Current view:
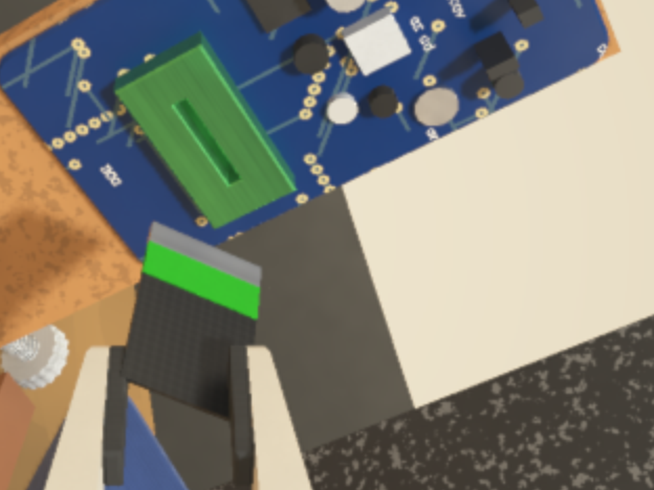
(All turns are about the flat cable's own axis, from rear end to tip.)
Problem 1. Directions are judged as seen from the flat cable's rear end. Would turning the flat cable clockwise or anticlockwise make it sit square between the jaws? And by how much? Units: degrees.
anticlockwise, 25 degrees
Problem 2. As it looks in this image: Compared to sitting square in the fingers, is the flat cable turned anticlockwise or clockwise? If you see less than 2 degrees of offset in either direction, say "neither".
clockwise
